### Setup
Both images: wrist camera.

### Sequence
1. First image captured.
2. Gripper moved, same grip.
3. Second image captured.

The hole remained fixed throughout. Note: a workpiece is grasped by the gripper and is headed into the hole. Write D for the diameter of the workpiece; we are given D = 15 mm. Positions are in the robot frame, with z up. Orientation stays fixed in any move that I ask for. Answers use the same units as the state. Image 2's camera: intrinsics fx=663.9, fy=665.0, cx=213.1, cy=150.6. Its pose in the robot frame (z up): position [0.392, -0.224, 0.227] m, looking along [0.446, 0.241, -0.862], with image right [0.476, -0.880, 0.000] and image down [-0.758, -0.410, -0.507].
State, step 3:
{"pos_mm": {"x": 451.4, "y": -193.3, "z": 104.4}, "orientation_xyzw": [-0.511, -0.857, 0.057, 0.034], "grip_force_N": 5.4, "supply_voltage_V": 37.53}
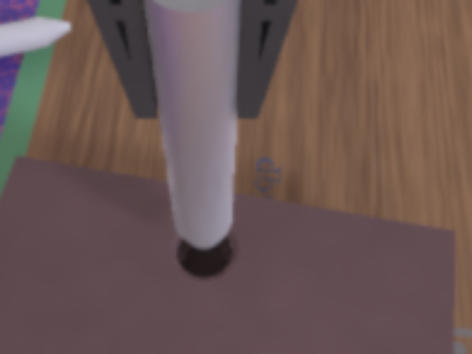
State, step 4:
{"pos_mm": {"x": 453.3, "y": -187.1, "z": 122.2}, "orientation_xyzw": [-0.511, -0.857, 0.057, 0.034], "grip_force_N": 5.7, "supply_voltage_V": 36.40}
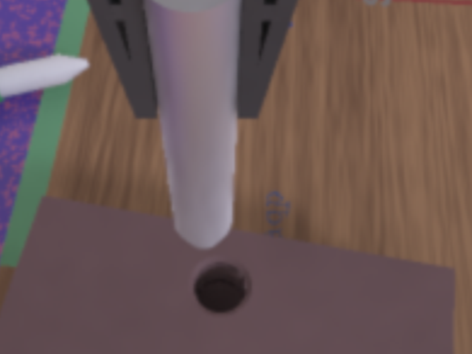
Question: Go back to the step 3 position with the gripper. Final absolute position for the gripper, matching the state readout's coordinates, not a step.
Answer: {"x": 451.4, "y": -193.3, "z": 104.4}
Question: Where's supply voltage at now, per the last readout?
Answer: 36.40 V
